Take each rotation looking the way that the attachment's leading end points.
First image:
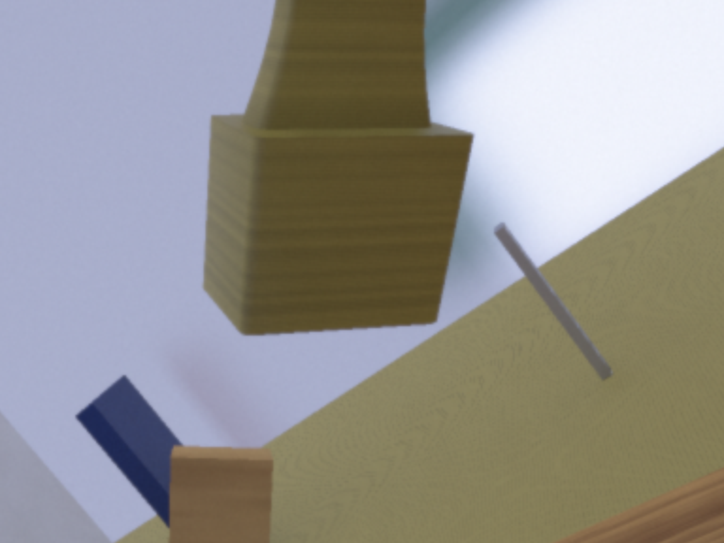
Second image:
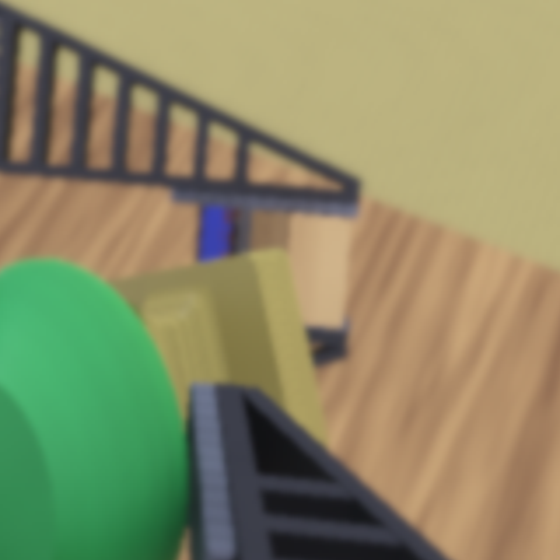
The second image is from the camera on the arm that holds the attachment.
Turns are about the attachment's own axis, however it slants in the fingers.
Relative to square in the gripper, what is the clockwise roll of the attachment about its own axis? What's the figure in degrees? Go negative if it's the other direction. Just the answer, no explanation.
-17.2

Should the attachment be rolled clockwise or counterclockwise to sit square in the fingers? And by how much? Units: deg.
clockwise, 17.2 degrees
